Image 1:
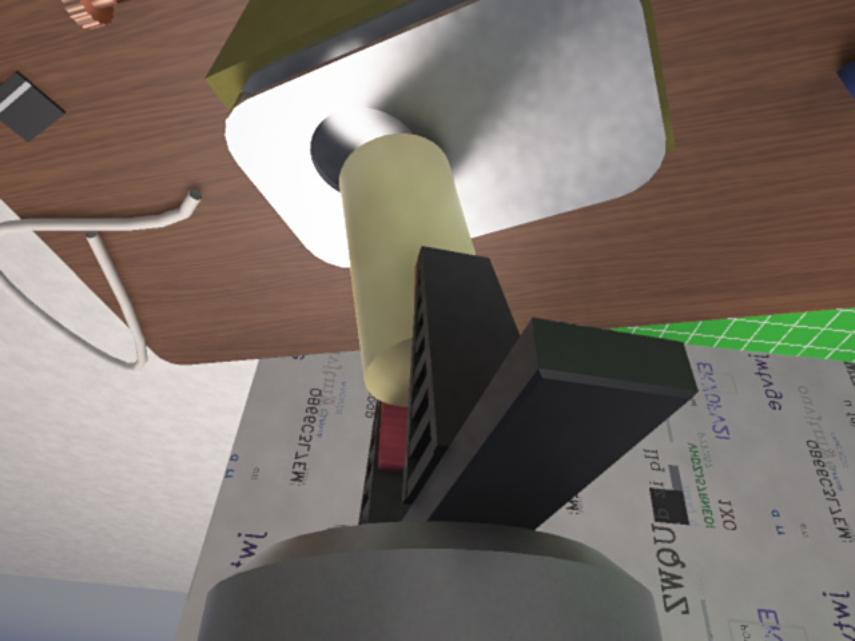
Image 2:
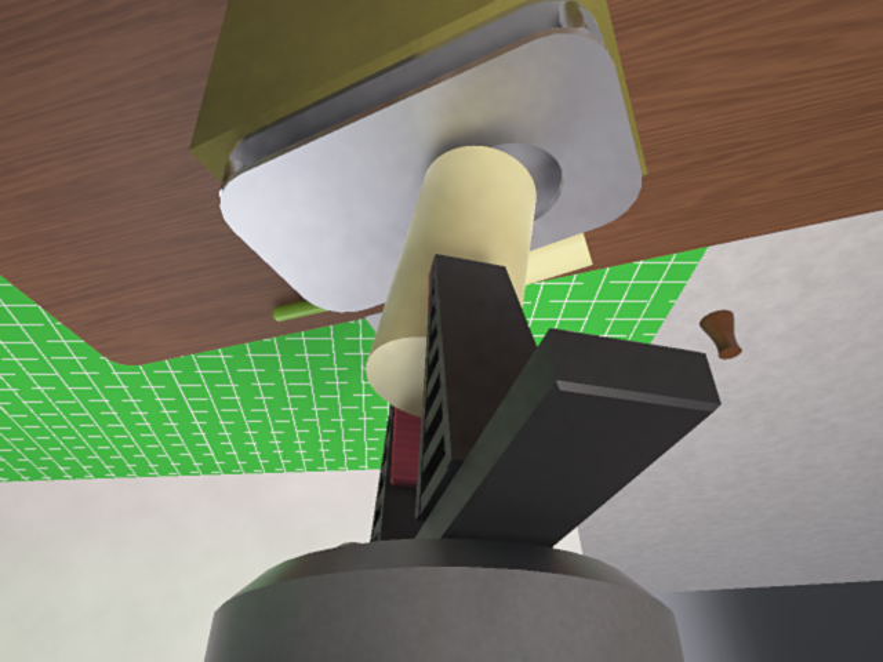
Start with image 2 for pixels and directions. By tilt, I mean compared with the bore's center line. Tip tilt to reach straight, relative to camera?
5.6° toward the camera.
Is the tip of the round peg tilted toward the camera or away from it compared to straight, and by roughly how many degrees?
Away from the camera, 5.6°
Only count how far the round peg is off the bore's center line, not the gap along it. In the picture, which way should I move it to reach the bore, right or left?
right
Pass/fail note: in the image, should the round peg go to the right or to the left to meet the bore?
To the right
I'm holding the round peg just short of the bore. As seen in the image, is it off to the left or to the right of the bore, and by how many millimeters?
To the left, 7 mm
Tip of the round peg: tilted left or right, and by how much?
Right by 13.2°
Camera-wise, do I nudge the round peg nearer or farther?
farther
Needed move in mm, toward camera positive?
-4 mm
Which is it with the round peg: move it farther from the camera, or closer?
Move it farther from the camera, 4 mm.
